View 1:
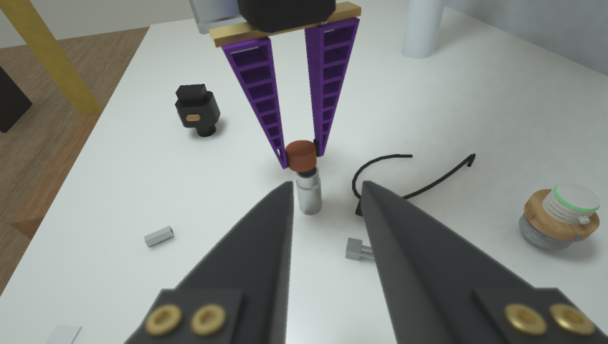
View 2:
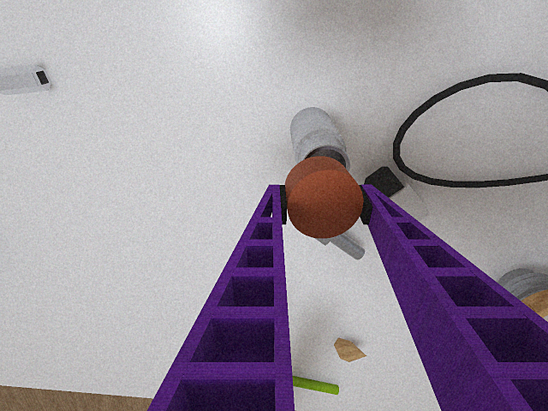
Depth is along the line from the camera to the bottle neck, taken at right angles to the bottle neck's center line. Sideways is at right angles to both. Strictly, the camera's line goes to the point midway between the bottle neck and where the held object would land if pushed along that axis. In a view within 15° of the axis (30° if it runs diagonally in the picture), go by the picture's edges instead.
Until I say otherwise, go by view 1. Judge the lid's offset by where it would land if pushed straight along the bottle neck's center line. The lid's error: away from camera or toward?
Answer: Toward the camera.
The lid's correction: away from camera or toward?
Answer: Away from the camera.
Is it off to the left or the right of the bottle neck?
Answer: left
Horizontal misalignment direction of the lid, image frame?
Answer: left
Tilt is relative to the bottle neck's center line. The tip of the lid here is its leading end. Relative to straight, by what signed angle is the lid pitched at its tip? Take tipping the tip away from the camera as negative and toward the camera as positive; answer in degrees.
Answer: +7°
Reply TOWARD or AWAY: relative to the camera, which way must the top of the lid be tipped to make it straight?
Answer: TOWARD
